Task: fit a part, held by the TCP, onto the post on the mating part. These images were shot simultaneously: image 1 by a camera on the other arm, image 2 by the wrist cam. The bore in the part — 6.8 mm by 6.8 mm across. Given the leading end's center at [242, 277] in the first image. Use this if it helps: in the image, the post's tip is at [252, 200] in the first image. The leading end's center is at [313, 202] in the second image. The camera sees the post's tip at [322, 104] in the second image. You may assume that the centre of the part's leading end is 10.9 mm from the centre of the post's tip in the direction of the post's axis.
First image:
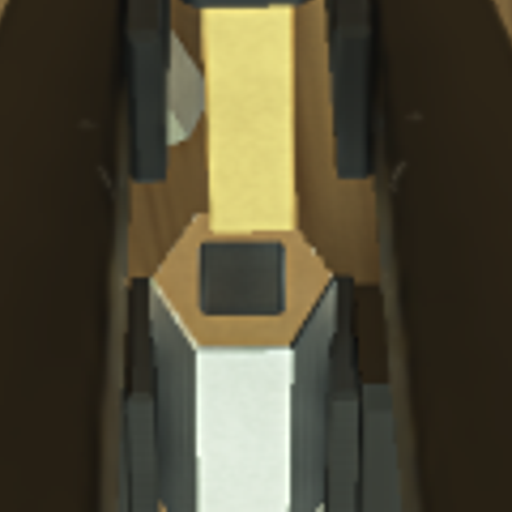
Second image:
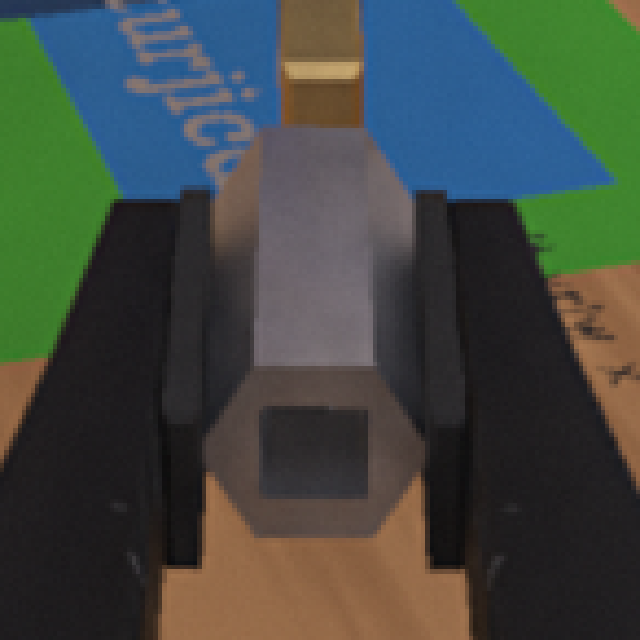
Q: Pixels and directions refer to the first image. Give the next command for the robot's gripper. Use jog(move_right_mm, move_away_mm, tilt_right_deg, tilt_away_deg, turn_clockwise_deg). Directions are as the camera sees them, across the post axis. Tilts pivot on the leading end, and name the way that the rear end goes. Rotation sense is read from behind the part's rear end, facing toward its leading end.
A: jog(0.9, -0.4, 1, 5, 0)
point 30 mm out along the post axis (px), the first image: [257, 413]
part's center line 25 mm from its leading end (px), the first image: [242, 474]
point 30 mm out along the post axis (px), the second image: [333, 389]
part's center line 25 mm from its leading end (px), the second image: [314, 429]
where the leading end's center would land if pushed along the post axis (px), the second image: [310, 108]
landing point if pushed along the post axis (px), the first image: [240, 195]
